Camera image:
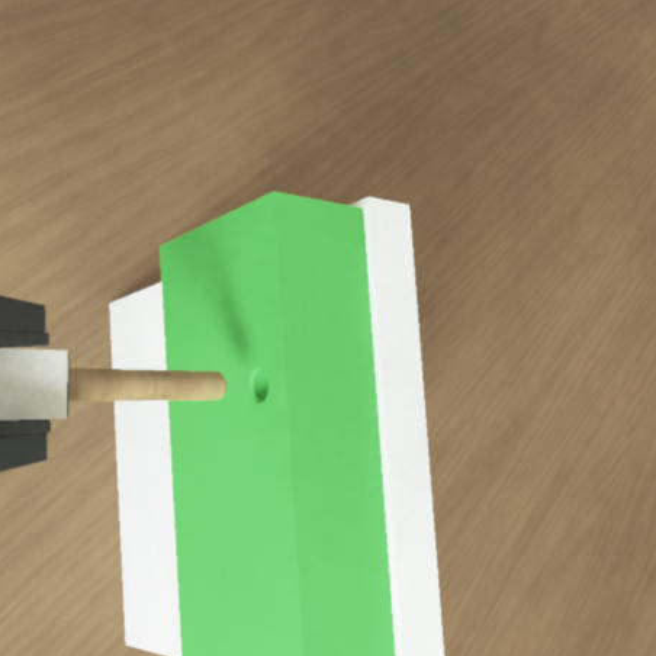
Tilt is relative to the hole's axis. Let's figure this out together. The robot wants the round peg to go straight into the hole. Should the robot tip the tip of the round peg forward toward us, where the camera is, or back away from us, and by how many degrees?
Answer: Forward toward us, 3 degrees.

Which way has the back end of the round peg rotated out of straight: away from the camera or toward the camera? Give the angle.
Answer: Toward the camera, 3°
